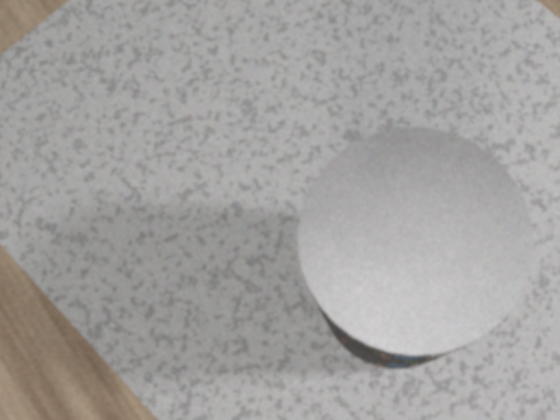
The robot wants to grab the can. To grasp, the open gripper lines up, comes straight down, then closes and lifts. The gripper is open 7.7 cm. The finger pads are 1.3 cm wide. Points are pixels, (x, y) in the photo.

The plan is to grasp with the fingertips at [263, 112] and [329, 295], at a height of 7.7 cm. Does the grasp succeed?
No
